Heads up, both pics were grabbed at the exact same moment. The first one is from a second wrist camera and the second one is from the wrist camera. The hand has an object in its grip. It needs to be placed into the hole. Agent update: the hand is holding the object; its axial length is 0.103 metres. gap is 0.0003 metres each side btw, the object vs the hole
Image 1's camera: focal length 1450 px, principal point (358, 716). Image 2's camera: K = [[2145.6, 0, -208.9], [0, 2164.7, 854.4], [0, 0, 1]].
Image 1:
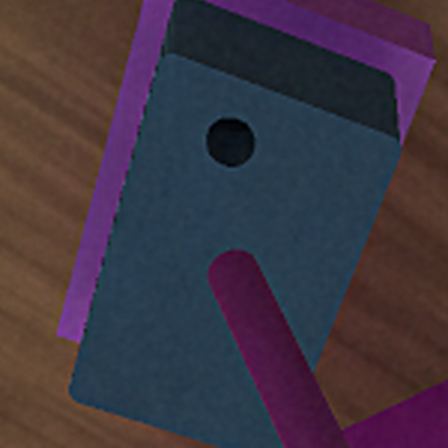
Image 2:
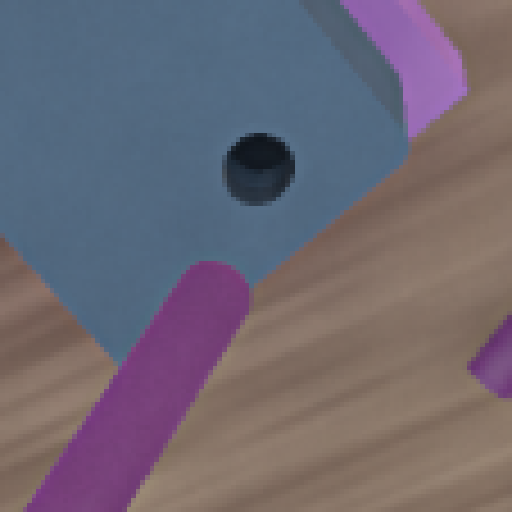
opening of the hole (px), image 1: (230, 142)
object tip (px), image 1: (233, 273)
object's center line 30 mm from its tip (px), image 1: (291, 394)
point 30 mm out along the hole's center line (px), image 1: (221, 216)
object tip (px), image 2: (214, 296)
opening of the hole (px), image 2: (258, 169)
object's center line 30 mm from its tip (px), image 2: (112, 453)
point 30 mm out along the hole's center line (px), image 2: (250, 242)
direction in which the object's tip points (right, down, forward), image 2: [0.44, -0.65, 0.62]
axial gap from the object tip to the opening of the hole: 45.0 mm
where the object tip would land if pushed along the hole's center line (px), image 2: (230, 179)
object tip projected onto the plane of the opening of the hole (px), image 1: (245, 155)
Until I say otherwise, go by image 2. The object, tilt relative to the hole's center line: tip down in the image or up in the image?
up
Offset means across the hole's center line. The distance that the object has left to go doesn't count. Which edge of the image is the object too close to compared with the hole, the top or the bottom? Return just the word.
bottom
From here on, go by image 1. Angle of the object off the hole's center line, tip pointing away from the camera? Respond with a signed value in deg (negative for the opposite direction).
-5
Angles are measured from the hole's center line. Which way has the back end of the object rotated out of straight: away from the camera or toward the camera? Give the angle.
Away from the camera, 5°
